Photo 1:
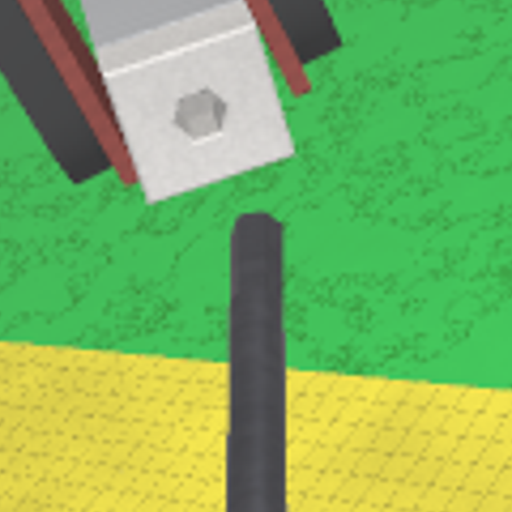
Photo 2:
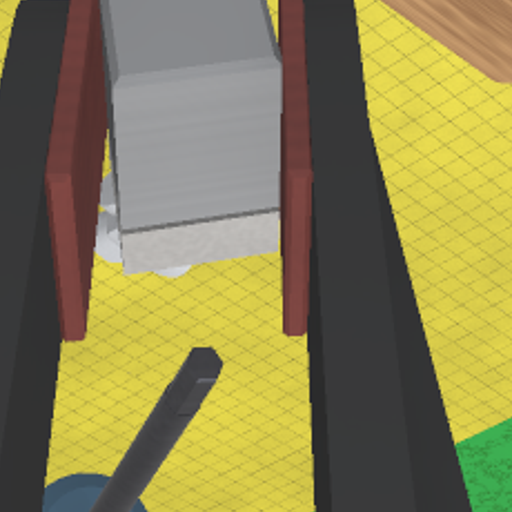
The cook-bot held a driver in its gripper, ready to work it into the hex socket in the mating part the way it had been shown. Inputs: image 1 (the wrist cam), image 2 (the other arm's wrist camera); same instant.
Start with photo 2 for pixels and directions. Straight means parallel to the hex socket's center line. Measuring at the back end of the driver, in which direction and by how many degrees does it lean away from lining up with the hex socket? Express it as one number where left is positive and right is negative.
+15°
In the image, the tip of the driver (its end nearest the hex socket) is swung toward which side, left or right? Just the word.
right
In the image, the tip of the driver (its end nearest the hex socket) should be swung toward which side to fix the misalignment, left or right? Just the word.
left
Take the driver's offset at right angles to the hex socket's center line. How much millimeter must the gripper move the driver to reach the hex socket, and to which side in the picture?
1 mm to the left
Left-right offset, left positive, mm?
-1 mm
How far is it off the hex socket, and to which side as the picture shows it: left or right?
1 mm to the right
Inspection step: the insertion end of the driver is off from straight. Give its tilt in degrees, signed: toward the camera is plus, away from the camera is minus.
12°
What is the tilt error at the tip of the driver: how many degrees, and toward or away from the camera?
12° toward the camera
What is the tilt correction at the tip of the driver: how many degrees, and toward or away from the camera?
12° away from the camera
